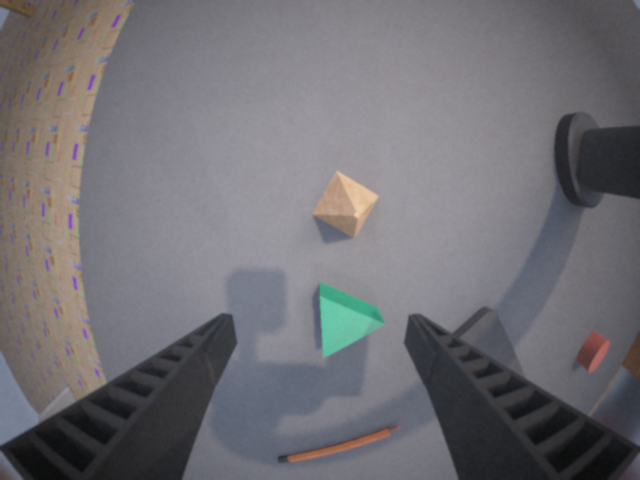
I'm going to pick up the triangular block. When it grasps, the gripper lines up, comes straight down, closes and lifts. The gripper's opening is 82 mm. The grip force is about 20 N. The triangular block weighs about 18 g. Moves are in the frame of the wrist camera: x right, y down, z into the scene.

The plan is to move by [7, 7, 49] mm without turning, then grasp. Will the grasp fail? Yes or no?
No

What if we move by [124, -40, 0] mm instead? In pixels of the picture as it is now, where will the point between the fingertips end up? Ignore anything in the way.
[530, 244]

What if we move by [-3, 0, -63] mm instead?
[308, 424]

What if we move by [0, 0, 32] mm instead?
[320, 313]

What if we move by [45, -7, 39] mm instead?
[391, 297]
